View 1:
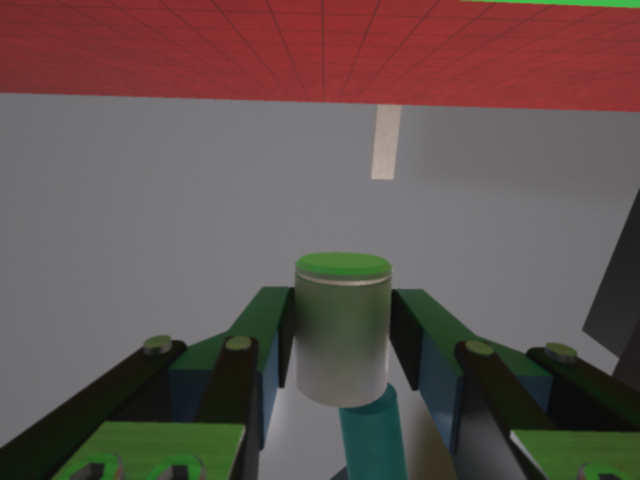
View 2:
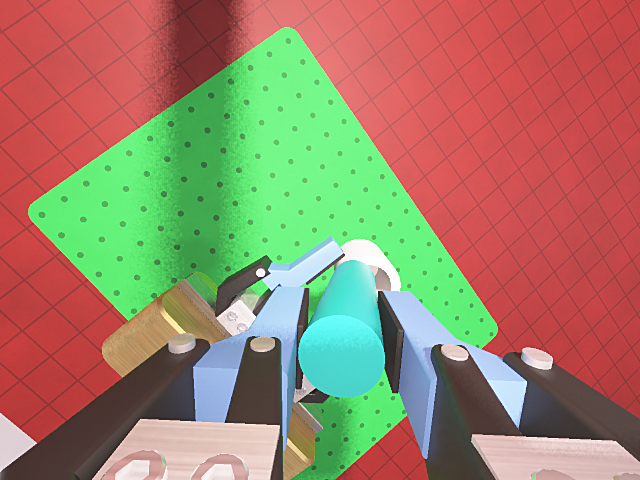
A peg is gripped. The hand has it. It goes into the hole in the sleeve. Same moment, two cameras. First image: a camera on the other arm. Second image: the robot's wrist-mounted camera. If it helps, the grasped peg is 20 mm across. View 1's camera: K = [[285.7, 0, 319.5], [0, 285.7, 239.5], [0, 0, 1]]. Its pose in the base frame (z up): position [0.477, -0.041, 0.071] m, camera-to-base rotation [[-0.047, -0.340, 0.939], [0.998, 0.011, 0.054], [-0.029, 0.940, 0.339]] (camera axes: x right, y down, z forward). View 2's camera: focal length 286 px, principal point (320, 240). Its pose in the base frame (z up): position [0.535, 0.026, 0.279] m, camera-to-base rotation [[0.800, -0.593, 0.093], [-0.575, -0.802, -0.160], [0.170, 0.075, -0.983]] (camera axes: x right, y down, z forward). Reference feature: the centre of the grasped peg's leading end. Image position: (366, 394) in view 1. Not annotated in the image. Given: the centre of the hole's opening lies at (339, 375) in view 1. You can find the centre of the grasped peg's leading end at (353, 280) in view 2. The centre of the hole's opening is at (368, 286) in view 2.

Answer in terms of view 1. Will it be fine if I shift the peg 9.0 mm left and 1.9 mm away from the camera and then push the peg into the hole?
No. Tilt the peg's back end 10° left, pivoting on its leading end. Then make that move, and guide it straight in.
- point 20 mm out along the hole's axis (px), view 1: (338, 429)
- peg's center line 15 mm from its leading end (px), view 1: (372, 437)
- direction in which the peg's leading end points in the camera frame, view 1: [-0.15, -0.99, -0.06]
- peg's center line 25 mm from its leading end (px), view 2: (350, 296)
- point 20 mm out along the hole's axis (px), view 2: (374, 304)
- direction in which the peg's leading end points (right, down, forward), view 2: [0.16, -0.11, 0.98]
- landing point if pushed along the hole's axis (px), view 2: (352, 277)
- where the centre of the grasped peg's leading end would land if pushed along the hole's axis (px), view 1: (366, 381)

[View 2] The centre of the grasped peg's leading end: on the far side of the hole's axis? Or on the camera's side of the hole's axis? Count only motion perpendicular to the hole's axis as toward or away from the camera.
camera's side

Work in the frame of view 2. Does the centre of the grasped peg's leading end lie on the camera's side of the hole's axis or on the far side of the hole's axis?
camera's side
